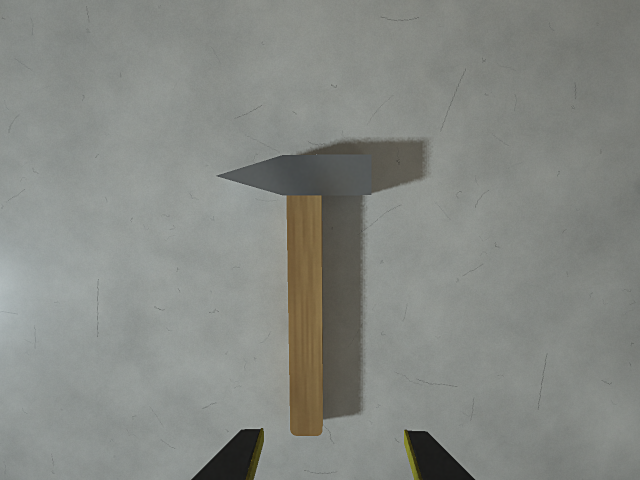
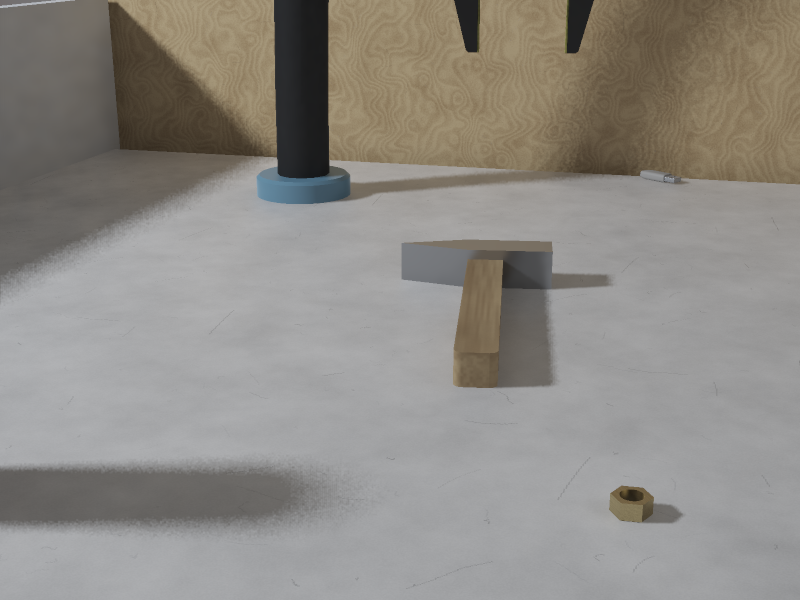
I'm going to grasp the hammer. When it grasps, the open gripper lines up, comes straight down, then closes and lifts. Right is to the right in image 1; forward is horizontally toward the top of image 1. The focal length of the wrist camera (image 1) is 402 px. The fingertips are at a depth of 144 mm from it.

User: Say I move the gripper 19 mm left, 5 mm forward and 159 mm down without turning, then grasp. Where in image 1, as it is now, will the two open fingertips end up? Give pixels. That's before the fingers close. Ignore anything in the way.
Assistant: [274, 300] and [340, 300]

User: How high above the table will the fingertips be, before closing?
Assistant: 13 mm

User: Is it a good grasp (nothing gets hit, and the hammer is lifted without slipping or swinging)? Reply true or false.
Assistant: false

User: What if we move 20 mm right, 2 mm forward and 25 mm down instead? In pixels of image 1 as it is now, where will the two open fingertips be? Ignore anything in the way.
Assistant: [322, 395] and [442, 395]

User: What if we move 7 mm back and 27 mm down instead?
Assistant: [274, 412] and [392, 413]

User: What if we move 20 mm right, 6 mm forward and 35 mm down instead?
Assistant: [322, 375] and [436, 376]
